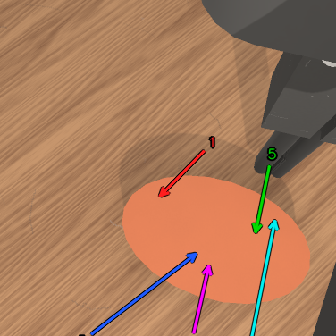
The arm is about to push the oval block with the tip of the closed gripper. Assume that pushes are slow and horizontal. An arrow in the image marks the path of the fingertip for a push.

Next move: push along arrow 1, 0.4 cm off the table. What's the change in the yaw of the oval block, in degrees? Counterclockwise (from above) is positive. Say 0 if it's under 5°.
19
